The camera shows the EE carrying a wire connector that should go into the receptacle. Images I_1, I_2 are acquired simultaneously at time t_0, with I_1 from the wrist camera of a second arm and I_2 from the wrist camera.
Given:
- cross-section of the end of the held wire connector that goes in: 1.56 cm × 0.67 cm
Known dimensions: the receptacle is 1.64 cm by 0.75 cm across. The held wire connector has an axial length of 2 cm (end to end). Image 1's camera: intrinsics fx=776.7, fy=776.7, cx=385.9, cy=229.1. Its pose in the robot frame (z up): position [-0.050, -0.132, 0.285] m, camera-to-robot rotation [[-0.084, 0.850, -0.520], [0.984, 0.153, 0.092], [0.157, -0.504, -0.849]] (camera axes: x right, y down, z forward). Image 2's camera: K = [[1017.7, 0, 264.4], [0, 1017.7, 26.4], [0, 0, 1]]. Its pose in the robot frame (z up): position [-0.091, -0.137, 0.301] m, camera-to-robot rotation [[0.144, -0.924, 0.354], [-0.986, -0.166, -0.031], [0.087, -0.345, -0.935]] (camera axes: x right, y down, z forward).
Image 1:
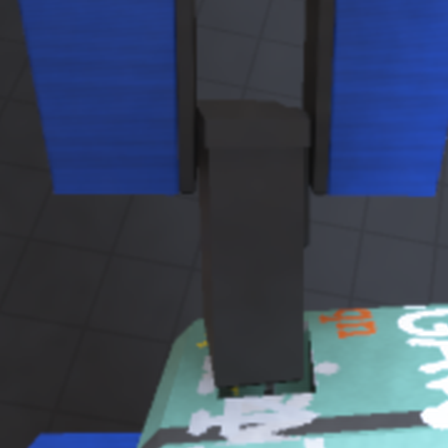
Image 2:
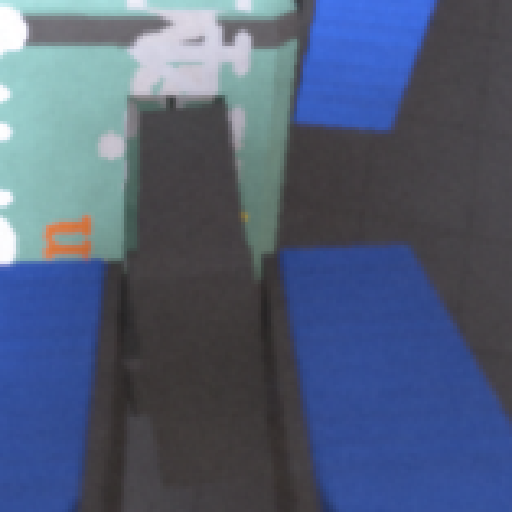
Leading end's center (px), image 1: [248, 348]
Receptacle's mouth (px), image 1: [268, 355]
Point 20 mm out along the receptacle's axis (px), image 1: [258, 121]
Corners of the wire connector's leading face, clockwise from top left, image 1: [203, 320], [274, 315], [303, 382], [215, 391]
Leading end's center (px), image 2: [193, 190]
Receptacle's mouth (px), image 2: [172, 184]
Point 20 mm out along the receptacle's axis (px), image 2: [188, 373]
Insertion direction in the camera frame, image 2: [-0.13, -0.45, 0.88]
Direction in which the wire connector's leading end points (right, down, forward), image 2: [-0.10, -0.44, 0.89]
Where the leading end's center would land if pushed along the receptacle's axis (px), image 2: [193, 185]
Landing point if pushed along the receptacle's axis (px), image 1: [248, 355]
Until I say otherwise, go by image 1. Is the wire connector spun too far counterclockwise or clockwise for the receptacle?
Counterclockwise
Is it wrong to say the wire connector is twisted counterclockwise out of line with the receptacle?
No
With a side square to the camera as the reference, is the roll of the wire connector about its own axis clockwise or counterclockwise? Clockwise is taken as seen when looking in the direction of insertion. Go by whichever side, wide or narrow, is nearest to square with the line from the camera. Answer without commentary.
Counterclockwise
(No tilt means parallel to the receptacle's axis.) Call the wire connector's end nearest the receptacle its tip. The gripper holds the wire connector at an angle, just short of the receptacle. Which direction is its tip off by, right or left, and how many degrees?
Left, 2 degrees
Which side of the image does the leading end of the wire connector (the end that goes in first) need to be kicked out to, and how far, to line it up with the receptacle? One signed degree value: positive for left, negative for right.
-2°
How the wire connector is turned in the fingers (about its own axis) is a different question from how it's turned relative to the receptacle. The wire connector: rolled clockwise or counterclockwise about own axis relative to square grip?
Counterclockwise
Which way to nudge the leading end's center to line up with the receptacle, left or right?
Right
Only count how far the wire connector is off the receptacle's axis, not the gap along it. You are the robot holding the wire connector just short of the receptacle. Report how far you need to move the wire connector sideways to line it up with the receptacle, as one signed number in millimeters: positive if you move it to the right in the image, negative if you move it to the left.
+1.6 mm
